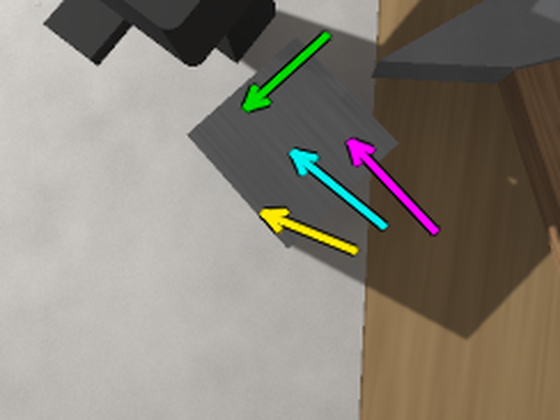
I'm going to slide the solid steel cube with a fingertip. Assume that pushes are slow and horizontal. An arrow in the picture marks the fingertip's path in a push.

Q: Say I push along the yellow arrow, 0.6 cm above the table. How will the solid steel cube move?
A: It slides, and turns clockwise by about 30° (seen from above).
